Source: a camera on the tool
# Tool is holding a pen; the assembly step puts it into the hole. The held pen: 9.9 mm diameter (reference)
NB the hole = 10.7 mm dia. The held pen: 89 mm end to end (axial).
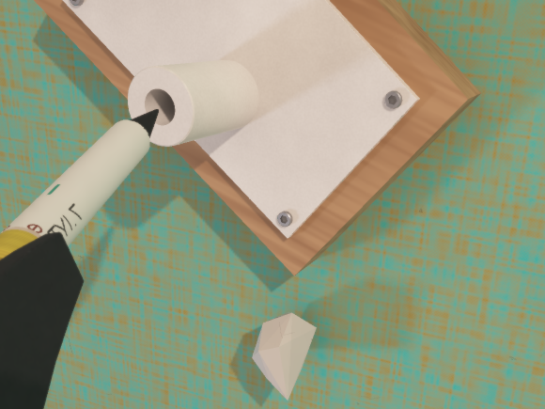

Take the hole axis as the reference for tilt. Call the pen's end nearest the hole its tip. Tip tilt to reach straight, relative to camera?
15° toward the camera.

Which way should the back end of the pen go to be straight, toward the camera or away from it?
Away from the camera, by 15°.

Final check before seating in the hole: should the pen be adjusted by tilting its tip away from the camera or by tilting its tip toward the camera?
It should be adjusted by tilting its tip 15° toward the camera.

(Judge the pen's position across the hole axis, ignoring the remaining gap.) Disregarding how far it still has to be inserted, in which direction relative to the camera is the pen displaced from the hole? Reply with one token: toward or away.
toward

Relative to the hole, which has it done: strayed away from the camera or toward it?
toward

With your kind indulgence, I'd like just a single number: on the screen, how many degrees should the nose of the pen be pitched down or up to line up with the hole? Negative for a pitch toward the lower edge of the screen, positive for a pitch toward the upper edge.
-14°

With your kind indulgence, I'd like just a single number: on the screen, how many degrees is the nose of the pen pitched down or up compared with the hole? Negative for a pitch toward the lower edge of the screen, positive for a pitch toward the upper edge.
+14°
